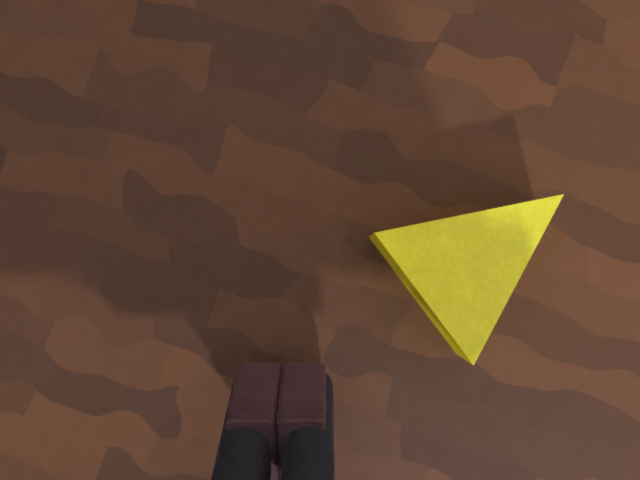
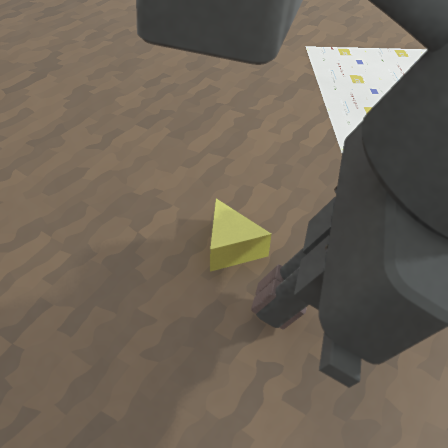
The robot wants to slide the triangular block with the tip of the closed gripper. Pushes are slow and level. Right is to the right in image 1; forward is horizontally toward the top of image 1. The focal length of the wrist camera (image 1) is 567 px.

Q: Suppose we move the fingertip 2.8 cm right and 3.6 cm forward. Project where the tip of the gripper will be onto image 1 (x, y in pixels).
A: (418, 222)

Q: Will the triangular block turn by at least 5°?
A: Yes.

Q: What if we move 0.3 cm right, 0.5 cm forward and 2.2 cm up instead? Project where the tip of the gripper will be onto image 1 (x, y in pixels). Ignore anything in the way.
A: (290, 395)
